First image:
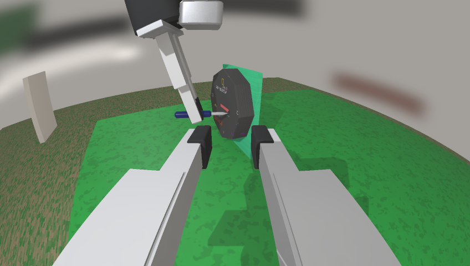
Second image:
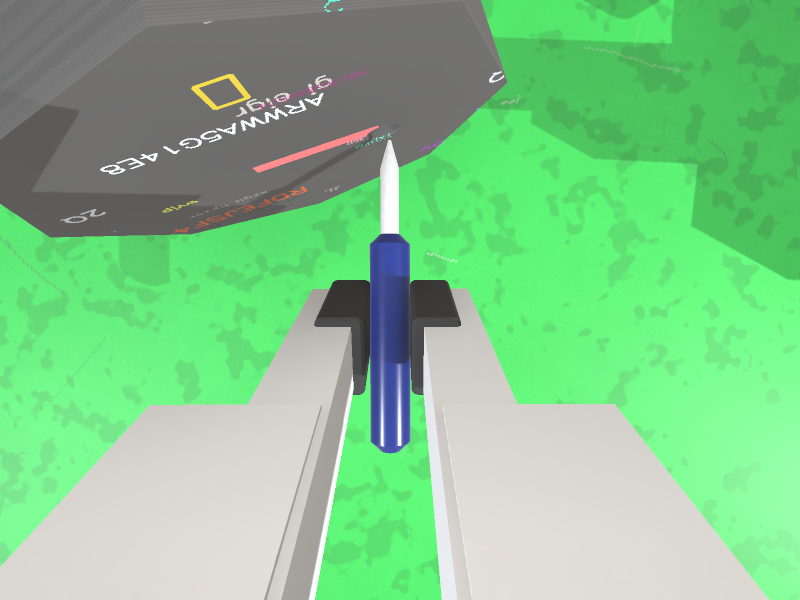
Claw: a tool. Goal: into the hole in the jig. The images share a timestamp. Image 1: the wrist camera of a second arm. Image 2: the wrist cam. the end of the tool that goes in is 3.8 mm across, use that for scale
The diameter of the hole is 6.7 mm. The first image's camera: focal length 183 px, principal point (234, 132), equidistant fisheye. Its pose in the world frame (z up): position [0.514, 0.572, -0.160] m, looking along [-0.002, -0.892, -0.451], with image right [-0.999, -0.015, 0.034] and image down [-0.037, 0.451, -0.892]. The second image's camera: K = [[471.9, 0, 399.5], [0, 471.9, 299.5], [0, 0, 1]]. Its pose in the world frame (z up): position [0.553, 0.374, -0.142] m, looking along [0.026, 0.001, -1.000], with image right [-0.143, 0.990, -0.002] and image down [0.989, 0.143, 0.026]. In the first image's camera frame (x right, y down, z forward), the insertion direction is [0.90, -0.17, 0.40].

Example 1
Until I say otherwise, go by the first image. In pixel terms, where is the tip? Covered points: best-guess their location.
(227, 113)
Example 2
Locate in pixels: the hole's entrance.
(228, 113)
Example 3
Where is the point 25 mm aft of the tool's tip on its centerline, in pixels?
(206, 113)
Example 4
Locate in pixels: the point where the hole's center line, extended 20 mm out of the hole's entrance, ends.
(213, 115)
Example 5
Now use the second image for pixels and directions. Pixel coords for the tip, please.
(389, 140)
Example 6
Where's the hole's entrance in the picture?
(383, 132)
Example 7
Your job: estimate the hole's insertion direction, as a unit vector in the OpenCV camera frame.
[-0.32, -0.95, -0.02]
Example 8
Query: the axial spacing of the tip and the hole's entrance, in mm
2
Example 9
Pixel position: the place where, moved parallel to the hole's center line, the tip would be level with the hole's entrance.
(386, 129)
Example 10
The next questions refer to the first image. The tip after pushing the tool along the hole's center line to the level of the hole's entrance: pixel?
(229, 113)
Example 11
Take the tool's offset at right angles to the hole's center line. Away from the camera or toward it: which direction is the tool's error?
Toward the camera.
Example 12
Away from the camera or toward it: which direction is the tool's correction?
Away from the camera.
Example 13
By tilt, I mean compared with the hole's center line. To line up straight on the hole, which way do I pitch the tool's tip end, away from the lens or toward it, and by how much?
Away from the lens, 17°
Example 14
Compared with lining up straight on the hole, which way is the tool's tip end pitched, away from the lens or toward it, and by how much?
Toward the lens, 17°
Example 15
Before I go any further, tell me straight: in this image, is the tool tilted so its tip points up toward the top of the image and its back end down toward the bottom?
No
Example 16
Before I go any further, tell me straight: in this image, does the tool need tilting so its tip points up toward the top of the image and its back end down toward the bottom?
Yes
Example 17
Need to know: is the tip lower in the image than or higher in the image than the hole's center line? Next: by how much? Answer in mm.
0 mm
